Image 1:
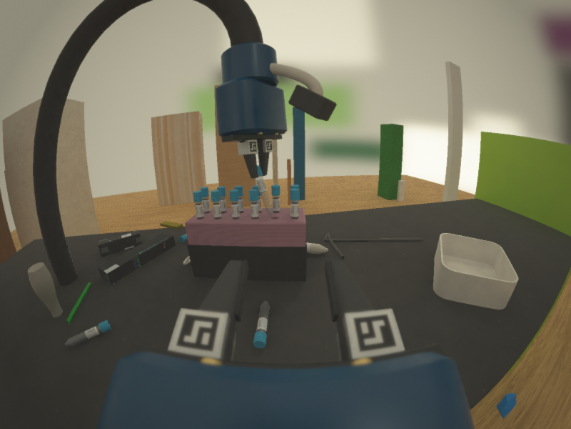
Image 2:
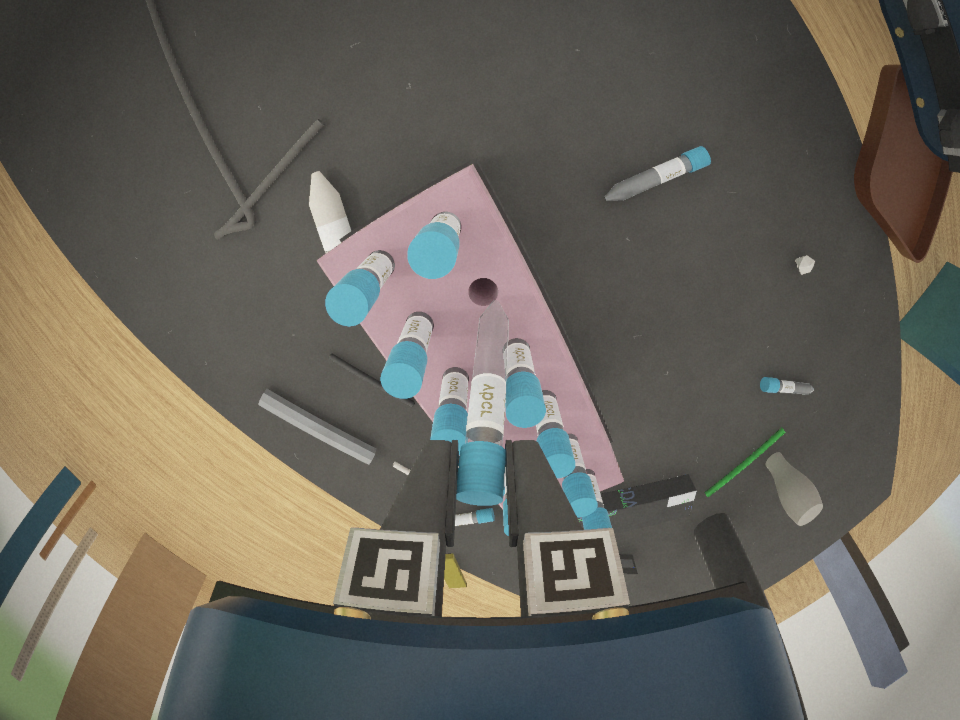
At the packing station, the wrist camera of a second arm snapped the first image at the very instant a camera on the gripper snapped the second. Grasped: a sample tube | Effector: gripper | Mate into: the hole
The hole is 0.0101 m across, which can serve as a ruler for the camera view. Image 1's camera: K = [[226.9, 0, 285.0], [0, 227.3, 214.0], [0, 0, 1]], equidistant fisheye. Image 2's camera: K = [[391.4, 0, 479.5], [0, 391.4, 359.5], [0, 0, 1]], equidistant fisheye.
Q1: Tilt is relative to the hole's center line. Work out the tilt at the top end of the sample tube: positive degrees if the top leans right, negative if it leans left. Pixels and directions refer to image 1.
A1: -16°

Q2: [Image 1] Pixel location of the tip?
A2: (271,216)

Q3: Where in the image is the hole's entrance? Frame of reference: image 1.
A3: (274,218)

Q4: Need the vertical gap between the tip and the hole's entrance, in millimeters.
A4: 3.3

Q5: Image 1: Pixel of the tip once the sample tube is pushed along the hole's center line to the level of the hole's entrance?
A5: (271,218)

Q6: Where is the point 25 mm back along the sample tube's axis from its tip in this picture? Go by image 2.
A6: (490,363)

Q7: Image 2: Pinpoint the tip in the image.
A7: (495,302)

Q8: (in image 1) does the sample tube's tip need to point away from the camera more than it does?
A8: yes

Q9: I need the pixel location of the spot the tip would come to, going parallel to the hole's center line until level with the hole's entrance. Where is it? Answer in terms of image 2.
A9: (495,299)

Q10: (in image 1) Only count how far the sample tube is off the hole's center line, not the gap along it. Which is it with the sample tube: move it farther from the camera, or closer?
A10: Move it farther from the camera, 1.9 mm.

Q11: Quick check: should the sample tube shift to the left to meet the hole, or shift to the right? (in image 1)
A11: It should shift to the right.

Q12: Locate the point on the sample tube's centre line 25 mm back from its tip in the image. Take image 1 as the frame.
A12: (265,197)

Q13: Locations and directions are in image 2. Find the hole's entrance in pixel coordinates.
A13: (483,292)

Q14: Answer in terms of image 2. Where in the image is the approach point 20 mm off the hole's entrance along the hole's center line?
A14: (483,315)

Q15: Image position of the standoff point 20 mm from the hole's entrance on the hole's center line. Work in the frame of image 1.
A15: (274,202)

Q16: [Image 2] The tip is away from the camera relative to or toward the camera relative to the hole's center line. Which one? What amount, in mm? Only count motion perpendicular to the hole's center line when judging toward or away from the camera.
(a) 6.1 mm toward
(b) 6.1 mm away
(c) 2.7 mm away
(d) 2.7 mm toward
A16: c

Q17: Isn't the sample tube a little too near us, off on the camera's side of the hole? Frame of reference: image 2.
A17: No

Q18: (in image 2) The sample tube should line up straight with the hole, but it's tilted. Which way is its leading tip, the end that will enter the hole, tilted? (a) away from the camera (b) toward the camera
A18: b

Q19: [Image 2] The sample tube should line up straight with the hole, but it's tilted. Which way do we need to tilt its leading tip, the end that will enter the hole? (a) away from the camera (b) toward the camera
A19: a
